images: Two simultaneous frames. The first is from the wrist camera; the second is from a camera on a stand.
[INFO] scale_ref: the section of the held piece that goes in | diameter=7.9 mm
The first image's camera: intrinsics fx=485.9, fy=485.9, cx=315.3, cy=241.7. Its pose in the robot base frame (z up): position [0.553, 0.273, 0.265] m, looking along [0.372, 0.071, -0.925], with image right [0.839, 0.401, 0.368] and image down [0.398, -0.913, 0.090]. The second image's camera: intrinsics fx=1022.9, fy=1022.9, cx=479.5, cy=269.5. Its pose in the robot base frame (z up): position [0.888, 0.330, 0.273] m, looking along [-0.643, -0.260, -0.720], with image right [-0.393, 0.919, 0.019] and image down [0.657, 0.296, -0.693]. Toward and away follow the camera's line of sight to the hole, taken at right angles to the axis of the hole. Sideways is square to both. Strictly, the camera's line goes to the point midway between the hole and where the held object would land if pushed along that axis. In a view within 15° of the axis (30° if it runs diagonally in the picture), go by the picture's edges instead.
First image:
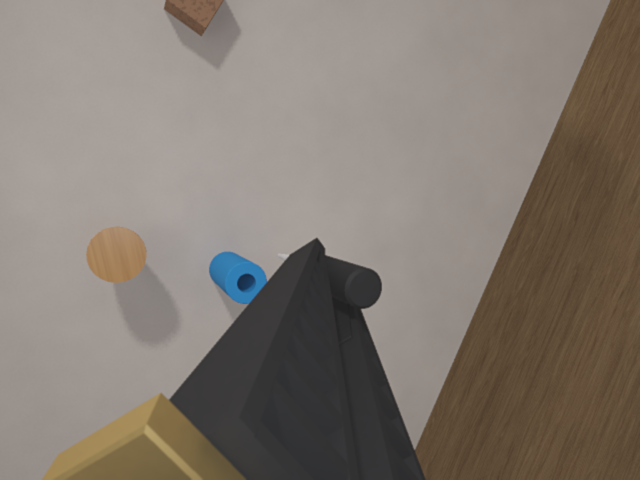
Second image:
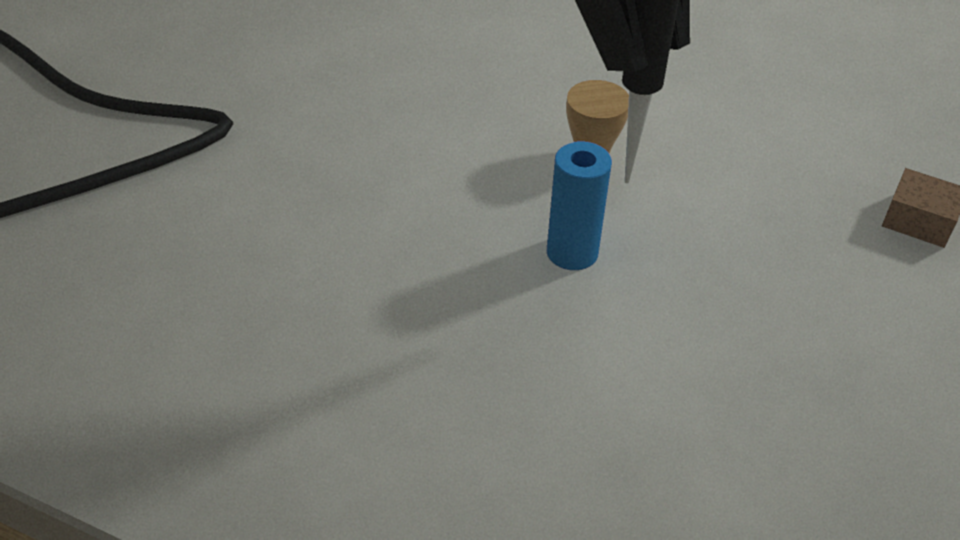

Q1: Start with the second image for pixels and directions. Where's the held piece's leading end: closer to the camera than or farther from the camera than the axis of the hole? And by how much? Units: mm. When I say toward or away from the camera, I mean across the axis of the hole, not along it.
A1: Closer, 12.2 mm
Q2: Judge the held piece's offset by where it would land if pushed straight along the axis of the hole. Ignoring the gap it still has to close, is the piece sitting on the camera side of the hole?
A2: Yes
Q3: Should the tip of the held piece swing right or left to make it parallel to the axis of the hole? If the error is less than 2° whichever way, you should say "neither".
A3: neither
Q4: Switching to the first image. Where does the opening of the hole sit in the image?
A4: (246, 283)
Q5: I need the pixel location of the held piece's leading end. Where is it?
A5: (279, 255)
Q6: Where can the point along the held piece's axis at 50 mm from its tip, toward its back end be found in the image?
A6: (319, 270)
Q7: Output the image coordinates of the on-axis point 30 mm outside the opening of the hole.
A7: (263, 295)
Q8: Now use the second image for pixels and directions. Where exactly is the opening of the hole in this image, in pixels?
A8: (583, 158)
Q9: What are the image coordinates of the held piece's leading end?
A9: (626, 182)
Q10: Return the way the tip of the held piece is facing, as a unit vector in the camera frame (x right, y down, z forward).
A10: [-0.02, 0.69, 0.72]
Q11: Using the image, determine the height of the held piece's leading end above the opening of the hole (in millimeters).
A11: 2.5 mm
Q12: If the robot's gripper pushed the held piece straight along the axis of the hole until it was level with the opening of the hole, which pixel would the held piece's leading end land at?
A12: (625, 187)
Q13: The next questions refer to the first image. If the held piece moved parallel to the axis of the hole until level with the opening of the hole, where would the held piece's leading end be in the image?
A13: (277, 254)
